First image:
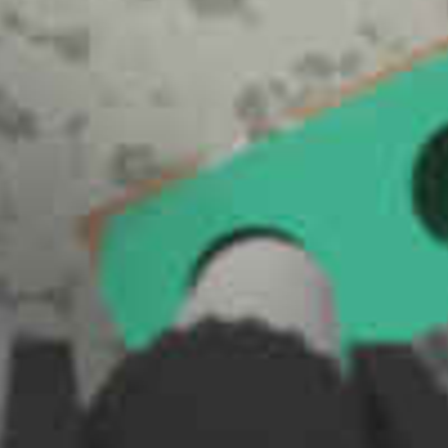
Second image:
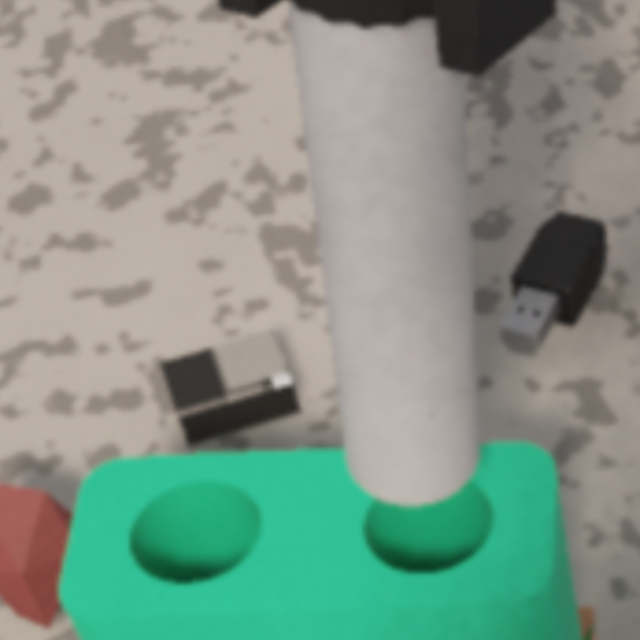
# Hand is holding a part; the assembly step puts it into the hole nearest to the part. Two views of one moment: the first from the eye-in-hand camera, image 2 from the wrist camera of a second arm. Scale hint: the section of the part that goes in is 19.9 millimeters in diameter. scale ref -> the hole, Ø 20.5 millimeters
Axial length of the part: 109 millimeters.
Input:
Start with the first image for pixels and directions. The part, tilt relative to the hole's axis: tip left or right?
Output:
right
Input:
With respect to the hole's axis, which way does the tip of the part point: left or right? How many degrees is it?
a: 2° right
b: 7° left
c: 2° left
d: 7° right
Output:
d
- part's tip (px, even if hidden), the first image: [265, 311]
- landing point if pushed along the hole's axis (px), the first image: [255, 296]
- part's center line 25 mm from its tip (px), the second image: [404, 351]
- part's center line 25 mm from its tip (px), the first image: [258, 337]
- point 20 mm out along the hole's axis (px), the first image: [267, 313]
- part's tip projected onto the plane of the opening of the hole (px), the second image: [429, 521]
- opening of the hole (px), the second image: [428, 522]
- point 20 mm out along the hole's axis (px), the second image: [409, 441]
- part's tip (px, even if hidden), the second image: [413, 455]
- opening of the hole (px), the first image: [255, 295]
